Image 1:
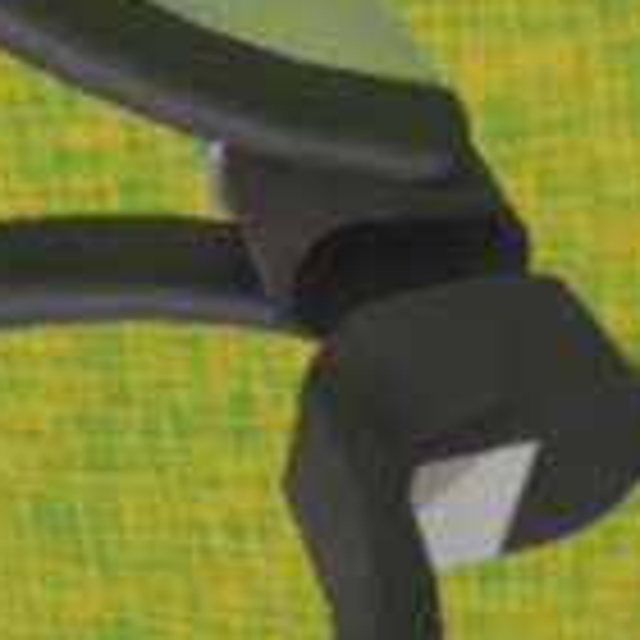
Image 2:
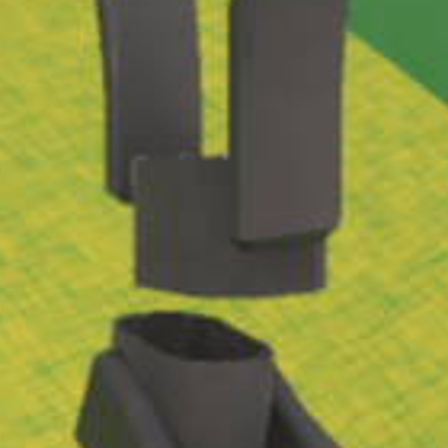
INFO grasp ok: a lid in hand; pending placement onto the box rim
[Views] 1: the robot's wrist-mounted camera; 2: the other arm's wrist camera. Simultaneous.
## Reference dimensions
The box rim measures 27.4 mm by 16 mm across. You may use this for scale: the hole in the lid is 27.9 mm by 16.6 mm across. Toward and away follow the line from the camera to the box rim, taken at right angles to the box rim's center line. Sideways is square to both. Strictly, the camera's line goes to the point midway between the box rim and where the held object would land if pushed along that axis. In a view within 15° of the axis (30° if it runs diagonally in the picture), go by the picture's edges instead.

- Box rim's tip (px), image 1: (405, 276)

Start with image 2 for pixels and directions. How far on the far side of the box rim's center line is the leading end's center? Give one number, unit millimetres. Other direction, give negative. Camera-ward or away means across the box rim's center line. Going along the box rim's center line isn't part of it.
6.5

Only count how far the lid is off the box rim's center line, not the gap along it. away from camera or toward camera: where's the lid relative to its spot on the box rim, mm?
away from camera, 6.5 mm
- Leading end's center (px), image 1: (440, 362)
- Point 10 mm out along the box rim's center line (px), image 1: (439, 340)

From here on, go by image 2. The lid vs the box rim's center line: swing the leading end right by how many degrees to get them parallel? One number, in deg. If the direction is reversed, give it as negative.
-4
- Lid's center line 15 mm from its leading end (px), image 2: (226, 172)
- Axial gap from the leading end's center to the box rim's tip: 5.2 mm
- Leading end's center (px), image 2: (226, 286)
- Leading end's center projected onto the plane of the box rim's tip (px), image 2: (223, 325)
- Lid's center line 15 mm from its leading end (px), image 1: (510, 462)
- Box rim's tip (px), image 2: (190, 336)
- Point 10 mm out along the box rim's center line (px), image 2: (196, 259)

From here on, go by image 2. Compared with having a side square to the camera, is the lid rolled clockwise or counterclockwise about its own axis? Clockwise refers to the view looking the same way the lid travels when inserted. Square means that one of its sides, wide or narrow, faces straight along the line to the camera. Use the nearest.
Counterclockwise

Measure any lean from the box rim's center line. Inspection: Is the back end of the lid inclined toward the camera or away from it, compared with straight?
The back end is inclined 7° away from the camera.

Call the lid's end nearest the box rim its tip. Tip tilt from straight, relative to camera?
7° toward the camera.
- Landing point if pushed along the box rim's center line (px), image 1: (424, 329)
